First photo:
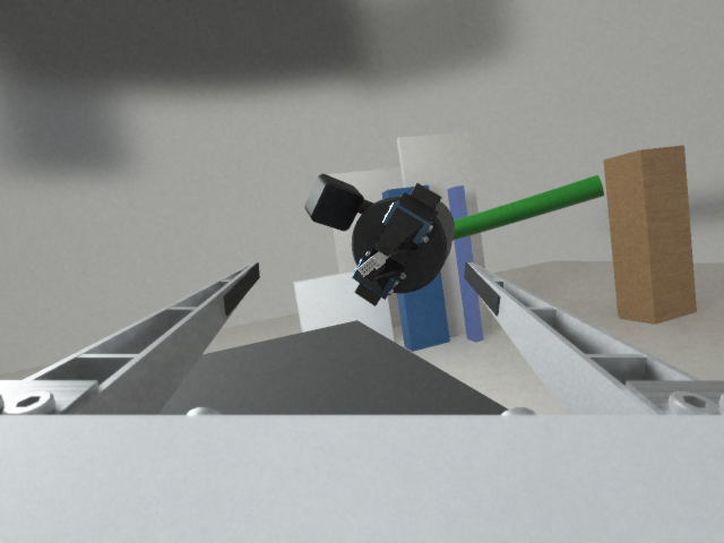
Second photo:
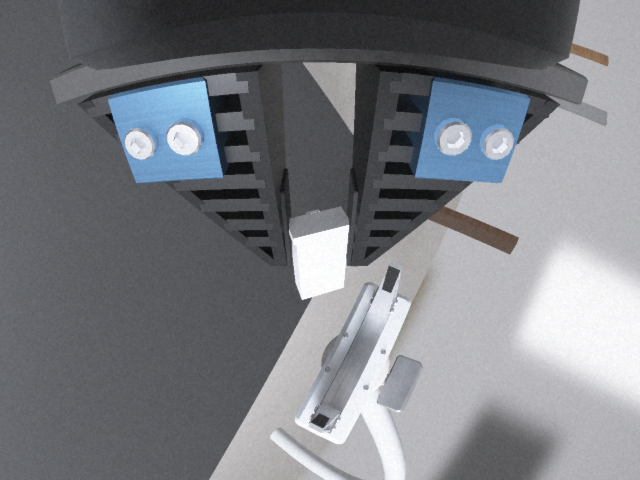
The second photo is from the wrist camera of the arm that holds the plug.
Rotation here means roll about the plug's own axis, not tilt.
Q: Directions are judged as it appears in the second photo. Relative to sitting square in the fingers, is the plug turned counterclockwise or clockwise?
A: Counterclockwise
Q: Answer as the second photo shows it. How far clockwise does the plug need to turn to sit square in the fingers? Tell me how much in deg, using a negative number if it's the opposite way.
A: 19
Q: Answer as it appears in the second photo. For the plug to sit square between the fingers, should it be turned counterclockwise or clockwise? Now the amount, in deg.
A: 19° clockwise
